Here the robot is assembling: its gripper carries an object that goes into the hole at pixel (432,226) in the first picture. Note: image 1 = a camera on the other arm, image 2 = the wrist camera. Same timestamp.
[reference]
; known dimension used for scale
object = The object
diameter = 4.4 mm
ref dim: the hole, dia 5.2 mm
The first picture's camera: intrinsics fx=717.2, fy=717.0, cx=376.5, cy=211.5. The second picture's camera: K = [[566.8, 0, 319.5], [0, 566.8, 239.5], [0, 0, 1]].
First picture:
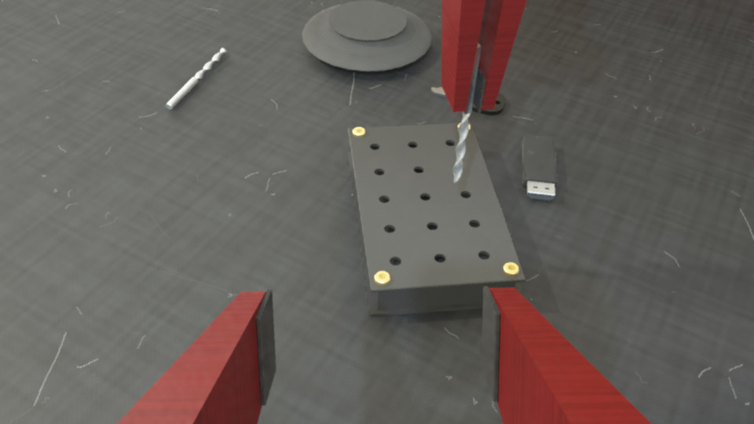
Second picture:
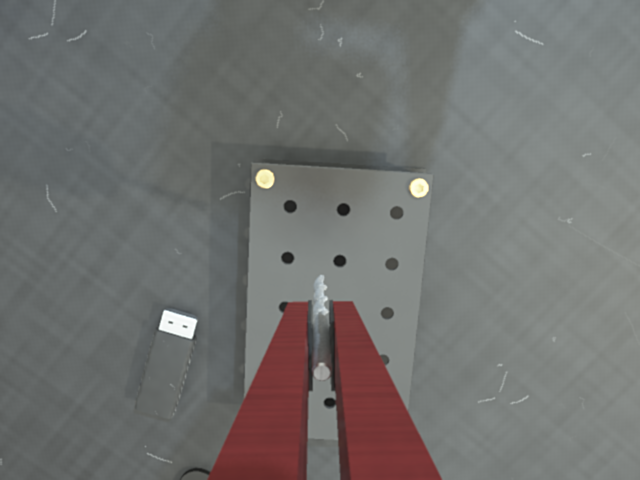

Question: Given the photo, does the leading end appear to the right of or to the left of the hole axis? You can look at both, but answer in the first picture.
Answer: right
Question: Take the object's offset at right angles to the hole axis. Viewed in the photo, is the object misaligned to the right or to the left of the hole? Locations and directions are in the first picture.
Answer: Right
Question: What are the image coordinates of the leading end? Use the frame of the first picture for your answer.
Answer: (456, 179)
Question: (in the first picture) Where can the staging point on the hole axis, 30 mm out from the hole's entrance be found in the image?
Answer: (438, 178)
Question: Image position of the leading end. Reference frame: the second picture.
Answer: (320, 280)
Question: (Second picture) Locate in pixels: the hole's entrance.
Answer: (339, 261)
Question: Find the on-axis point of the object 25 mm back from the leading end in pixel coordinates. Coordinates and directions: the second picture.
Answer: (320, 306)
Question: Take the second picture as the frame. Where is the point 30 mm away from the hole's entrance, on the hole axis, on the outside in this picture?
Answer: (343, 285)
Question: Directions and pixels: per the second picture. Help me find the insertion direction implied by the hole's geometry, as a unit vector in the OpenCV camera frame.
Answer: [-0.01, -0.23, 0.97]
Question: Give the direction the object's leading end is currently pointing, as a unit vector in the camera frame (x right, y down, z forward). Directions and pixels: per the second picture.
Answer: [-0.01, -0.23, 0.97]
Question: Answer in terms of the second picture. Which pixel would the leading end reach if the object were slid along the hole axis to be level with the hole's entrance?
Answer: (319, 257)
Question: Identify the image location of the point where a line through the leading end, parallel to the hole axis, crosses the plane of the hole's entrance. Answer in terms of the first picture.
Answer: (449, 226)
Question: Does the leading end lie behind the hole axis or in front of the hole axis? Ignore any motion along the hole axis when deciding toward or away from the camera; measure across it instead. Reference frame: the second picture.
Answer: in front
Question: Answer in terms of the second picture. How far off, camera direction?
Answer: 2.1 mm too close to the camera.
